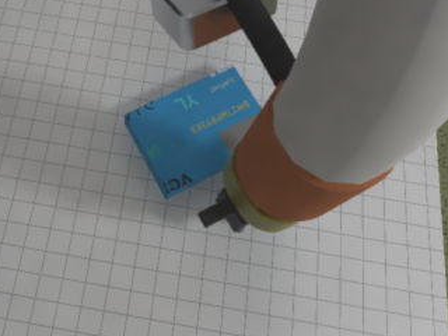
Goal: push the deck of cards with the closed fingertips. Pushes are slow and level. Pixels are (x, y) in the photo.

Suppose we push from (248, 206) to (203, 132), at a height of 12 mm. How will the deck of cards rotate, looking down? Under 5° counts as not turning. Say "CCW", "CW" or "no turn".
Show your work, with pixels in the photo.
In the photo, it goes mostly up.
The center of mass is at (200, 129).
The push's line passes through the center of mass.
Pushing up, through the center of mass, slides it with almost no turn.
Answer: no turn
